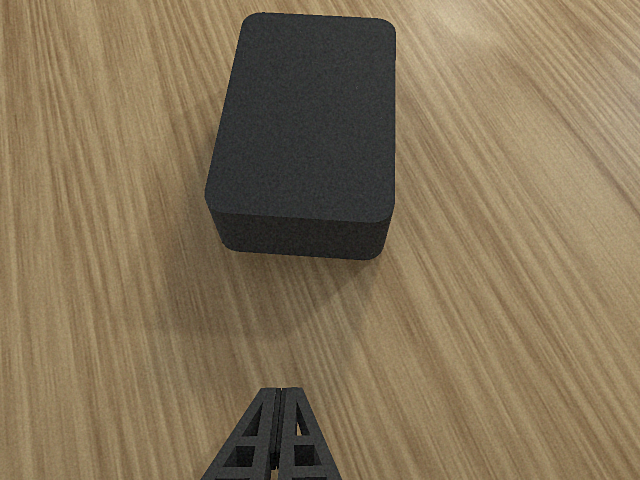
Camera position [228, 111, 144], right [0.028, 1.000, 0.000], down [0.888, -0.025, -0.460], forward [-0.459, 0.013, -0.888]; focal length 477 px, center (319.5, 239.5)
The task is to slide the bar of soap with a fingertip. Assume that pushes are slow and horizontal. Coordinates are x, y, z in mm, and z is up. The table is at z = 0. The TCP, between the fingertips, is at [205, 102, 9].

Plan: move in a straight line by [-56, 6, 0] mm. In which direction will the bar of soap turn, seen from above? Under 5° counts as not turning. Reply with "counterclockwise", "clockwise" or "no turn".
no turn

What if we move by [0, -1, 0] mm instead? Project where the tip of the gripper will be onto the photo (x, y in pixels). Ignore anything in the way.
[276, 396]

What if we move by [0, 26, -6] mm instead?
[374, 396]

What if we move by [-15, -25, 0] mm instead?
[193, 344]
